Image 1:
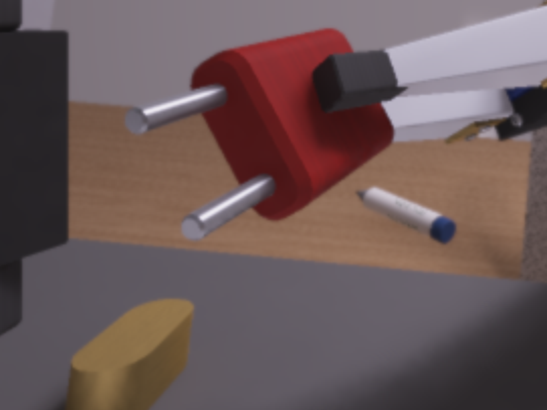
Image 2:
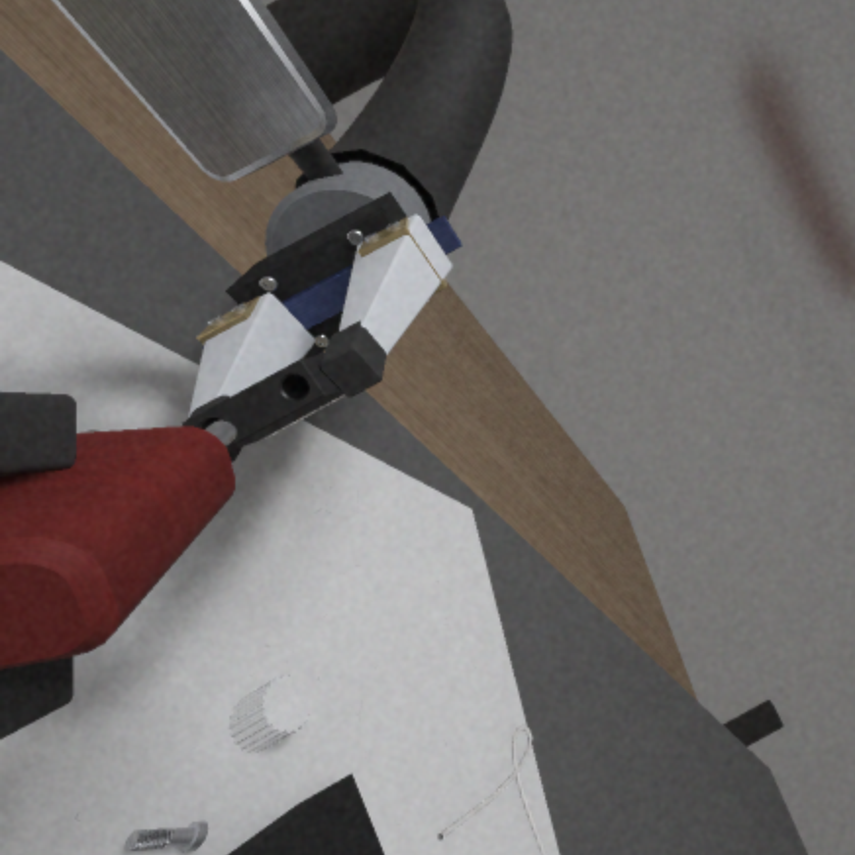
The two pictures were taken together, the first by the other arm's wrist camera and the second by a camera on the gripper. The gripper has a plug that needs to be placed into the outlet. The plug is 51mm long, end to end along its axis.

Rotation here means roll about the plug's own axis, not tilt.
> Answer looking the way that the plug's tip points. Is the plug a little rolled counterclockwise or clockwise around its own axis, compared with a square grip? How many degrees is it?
5 deg counterclockwise
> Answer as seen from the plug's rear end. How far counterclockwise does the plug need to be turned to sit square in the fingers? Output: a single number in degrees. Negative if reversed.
-5
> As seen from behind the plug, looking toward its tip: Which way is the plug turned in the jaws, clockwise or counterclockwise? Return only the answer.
Counterclockwise
